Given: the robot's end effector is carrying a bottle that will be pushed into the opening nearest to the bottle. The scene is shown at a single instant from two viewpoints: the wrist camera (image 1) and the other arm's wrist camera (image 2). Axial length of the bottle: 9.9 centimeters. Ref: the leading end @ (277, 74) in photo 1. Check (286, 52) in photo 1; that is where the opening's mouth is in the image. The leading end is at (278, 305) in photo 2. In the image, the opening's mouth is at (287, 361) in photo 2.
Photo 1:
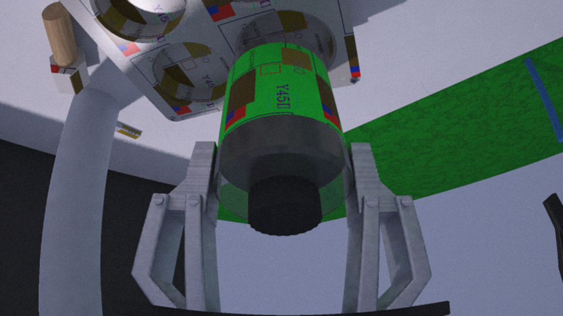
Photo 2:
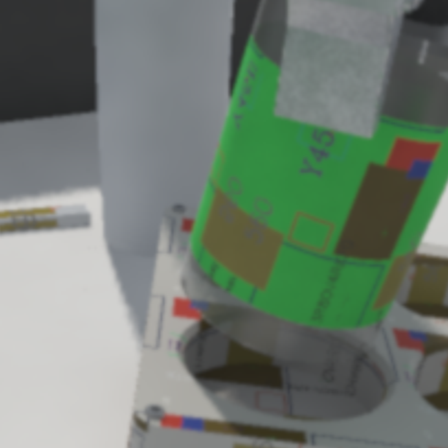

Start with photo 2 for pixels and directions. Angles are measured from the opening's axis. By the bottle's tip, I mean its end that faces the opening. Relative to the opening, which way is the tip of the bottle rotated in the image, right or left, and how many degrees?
Left, 8.5 degrees

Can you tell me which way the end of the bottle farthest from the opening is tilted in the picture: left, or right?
Right

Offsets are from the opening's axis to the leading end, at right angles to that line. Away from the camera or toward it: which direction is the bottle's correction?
Toward the camera.

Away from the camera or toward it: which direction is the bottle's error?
Away from the camera.

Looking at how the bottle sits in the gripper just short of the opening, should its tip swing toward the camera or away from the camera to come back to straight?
Its tip should swing 4.2° toward the camera.

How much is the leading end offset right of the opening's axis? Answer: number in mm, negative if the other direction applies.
-5.7

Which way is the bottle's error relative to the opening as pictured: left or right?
Left

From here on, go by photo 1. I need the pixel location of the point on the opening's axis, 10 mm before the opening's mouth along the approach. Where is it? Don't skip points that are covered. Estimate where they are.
(286, 62)

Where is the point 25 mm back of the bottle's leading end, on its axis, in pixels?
(278, 99)

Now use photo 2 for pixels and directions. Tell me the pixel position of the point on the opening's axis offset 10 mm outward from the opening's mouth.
(293, 330)

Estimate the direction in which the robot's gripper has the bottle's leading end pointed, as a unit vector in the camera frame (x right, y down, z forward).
[-0.30, 0.75, 0.60]

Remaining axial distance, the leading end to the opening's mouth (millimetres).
13.9 mm

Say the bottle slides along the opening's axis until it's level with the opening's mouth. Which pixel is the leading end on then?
(269, 348)

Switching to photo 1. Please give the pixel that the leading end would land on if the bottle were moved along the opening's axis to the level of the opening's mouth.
(278, 59)

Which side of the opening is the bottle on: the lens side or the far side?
the far side

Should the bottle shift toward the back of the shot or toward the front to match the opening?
Toward the front
